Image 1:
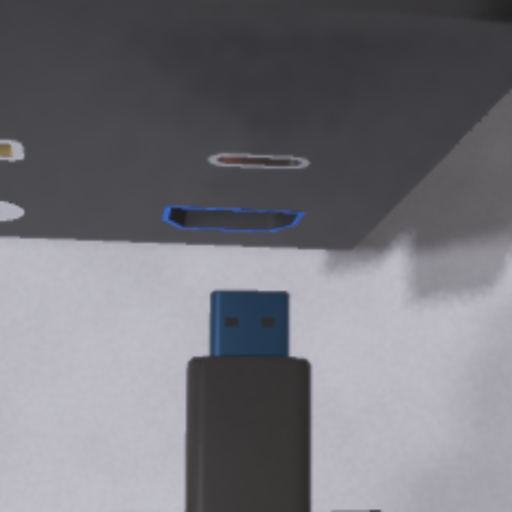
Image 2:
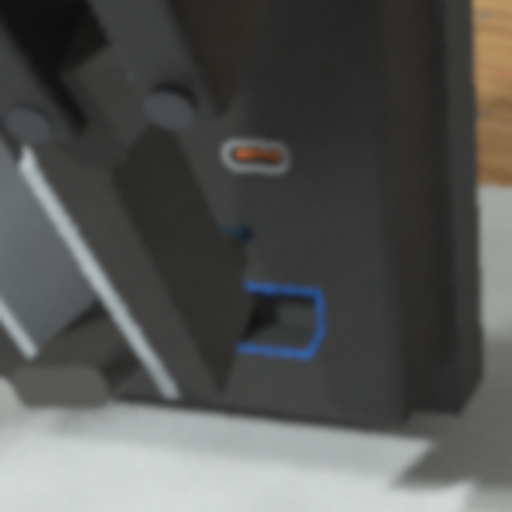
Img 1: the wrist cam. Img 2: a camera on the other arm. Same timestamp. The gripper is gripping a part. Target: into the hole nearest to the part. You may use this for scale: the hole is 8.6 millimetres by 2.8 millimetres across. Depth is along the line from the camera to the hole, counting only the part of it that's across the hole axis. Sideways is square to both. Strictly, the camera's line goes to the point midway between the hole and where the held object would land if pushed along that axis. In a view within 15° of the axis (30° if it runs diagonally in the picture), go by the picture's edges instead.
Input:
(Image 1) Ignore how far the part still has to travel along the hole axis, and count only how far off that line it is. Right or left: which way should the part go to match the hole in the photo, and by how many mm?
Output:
Right, 0.8 mm

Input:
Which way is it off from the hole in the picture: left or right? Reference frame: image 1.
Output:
Left

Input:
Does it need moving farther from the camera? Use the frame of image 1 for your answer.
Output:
No.
